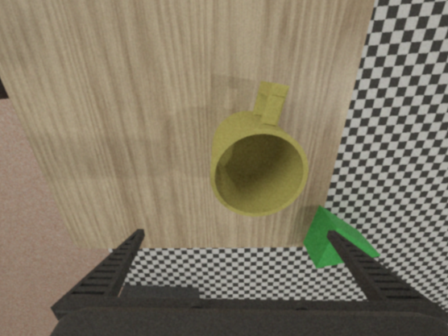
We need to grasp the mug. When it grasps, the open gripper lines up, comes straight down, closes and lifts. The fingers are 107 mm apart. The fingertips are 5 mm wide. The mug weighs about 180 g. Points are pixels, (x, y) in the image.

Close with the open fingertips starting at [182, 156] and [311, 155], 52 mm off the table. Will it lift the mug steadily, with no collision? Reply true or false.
true
